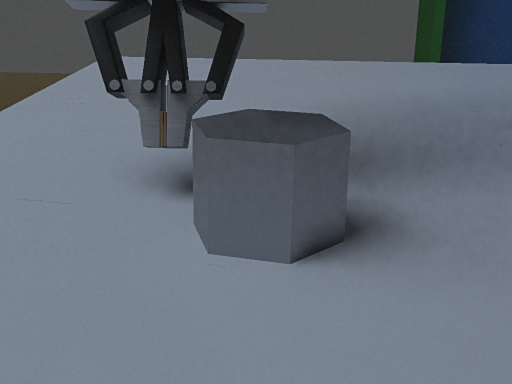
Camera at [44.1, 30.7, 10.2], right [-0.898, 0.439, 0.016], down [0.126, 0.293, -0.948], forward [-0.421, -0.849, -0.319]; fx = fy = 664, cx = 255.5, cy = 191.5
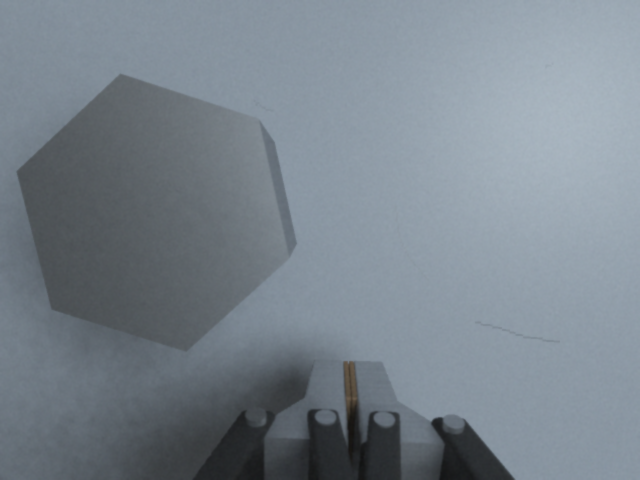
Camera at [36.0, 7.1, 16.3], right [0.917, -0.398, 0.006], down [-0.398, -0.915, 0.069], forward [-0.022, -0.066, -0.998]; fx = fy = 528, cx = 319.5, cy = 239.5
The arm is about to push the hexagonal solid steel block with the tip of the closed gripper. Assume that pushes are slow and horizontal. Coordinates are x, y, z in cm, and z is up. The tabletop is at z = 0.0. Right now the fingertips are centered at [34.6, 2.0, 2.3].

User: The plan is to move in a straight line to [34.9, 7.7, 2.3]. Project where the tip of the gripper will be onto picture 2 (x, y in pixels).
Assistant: [270, 199]

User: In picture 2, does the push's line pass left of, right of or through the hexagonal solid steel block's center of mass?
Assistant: Right of it

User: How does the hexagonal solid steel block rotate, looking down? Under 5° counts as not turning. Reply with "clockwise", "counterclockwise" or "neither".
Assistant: counterclockwise
